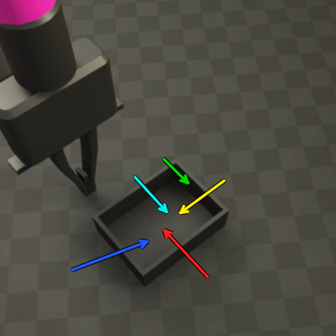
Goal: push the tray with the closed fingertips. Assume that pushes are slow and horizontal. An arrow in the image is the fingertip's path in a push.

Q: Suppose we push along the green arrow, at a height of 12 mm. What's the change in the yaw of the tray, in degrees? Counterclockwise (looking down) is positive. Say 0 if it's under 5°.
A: -18
